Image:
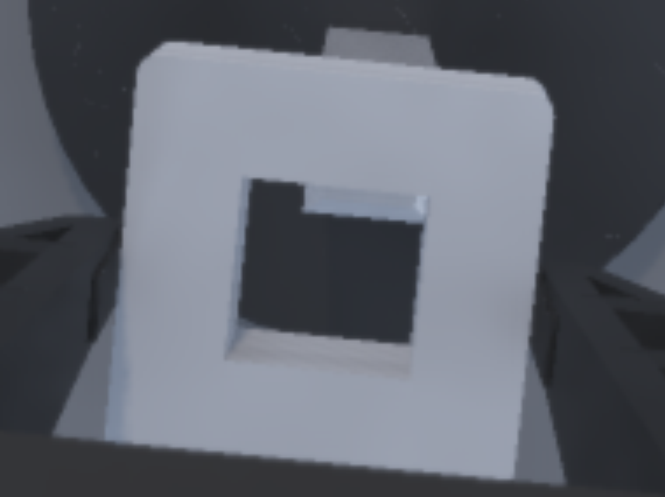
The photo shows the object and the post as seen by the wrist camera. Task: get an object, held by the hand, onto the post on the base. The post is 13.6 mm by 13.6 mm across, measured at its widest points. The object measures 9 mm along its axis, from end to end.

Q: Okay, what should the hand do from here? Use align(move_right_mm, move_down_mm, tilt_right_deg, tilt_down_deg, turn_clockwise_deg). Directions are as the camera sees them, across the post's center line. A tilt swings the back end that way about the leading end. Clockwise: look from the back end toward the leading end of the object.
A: align(3.7, -3.2, 1, 0, 0)

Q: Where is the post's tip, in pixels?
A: [373, 158]

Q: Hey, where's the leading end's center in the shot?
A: [331, 250]

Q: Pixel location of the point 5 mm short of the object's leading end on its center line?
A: [328, 266]

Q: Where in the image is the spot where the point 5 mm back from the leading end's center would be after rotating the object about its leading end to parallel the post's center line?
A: [330, 266]

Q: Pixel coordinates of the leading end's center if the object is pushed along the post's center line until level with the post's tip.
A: [338, 189]

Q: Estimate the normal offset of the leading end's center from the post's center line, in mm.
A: 4.9 mm
